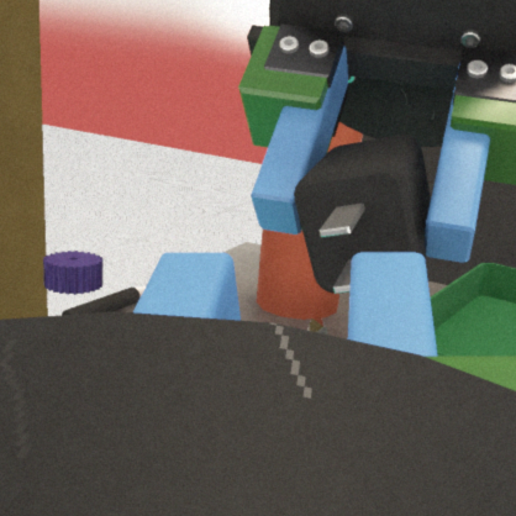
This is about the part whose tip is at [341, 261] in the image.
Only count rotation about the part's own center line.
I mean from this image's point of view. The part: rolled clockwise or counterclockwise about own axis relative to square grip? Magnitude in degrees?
counterclockwise, 18°
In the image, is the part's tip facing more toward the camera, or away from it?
toward
